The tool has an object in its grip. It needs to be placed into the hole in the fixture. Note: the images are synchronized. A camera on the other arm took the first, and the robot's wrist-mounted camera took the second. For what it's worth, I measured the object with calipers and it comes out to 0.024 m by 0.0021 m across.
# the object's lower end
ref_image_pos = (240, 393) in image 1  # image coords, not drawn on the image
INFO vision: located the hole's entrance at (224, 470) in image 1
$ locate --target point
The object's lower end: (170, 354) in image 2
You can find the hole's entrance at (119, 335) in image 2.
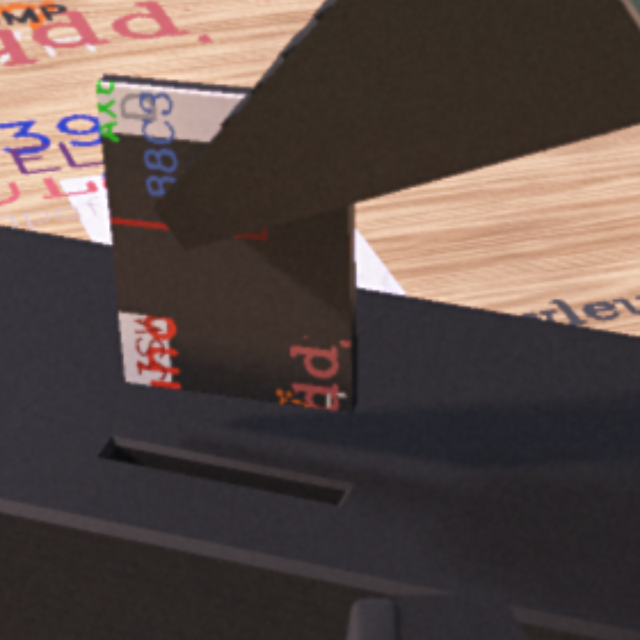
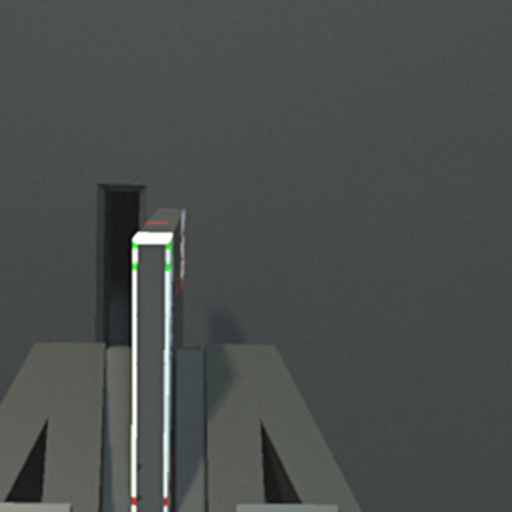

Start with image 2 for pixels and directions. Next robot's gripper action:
Tilt the object's rear end 3° toward the bottom of the picture, pivoting on its leading end. Shift the object 4.4 mm left. Then push it straight in.

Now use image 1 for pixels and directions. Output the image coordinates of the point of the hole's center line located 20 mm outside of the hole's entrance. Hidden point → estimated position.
(224, 292)

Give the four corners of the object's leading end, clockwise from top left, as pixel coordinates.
(133, 372), (358, 403), (352, 414), (125, 383)

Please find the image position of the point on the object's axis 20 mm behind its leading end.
(229, 210)

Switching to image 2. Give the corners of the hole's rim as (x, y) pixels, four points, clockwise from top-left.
(104, 191), (139, 192), (134, 472), (101, 471)

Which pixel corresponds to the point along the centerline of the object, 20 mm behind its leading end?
(159, 402)

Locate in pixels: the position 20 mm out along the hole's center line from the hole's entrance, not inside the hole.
(107, 390)

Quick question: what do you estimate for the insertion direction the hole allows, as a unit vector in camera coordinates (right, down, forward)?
[-0.02, -0.27, 0.96]

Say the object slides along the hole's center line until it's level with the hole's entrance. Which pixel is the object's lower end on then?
(170, 339)

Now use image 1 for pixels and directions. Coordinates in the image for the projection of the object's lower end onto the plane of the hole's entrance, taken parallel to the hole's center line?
(240, 448)
